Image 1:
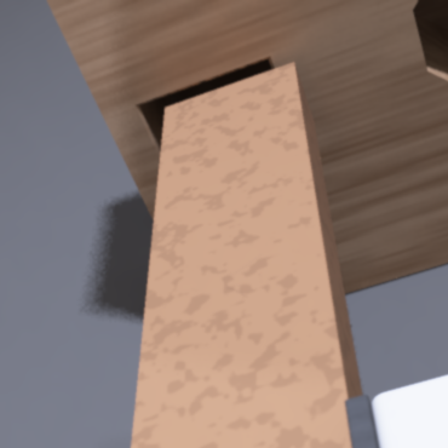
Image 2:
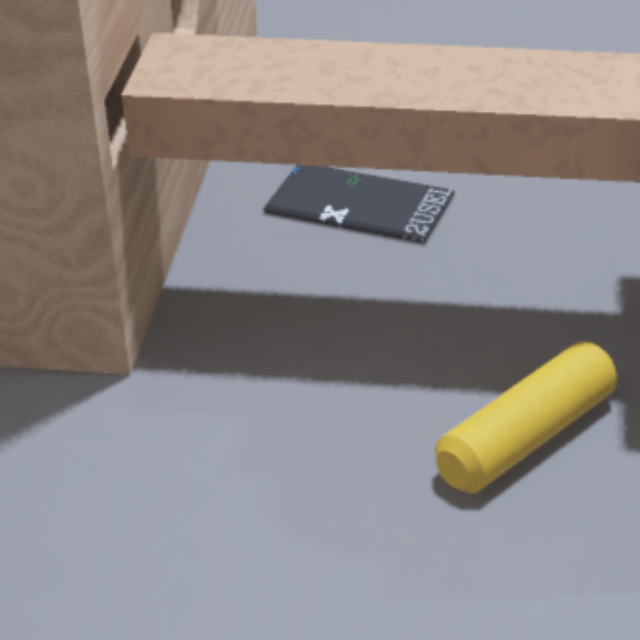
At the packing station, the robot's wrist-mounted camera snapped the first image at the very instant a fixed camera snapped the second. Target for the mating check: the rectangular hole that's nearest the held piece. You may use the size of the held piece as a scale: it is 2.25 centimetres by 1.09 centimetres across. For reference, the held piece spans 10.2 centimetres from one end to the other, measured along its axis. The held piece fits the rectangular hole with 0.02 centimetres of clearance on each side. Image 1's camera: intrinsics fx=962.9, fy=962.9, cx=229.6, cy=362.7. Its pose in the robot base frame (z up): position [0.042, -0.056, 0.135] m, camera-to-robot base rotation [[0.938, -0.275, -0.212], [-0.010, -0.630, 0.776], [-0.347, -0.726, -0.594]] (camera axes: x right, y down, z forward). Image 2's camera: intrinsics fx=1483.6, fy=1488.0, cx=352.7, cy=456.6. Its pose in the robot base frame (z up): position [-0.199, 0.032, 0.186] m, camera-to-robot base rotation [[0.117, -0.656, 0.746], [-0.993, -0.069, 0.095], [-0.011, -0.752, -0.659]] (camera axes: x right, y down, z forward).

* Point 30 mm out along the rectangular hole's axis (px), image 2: (306, 108)
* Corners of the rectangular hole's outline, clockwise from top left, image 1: (138, 106), (268, 59), (290, 121), (165, 164)
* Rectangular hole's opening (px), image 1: (214, 113)
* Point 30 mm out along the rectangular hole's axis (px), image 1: (214, 203)

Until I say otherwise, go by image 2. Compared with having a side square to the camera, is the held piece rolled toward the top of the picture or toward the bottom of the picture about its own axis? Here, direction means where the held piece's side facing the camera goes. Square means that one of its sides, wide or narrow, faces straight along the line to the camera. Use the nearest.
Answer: Down
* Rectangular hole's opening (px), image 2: (126, 99)

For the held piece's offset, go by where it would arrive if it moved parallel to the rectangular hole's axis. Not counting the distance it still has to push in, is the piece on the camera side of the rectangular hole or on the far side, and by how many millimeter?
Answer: On the far side, 4.1 mm.

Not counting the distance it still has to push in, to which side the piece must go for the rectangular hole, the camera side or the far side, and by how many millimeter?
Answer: To the camera side, 4.1 mm.

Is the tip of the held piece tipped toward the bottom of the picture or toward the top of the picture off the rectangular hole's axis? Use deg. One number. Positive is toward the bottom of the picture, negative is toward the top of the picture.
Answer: 0.0
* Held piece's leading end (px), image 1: (240, 114)
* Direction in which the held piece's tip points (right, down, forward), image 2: [-0.99, -0.07, 0.10]
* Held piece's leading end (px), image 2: (141, 93)

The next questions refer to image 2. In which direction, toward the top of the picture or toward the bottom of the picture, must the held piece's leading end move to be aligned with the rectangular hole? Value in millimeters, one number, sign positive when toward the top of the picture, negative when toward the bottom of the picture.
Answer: -1.1
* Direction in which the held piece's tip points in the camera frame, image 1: [-0.01, -0.63, 0.78]
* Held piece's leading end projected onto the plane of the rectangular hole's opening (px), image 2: (132, 93)
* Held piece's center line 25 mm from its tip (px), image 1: (243, 187)
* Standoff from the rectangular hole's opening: 1.5 mm
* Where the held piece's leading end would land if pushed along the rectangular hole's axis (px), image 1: (239, 110)
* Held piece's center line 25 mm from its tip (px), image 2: (289, 100)

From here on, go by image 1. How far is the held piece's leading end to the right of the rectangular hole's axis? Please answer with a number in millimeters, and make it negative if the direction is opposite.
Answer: 4.2

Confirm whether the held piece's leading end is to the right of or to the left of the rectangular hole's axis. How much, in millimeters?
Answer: Right, 4.2 mm
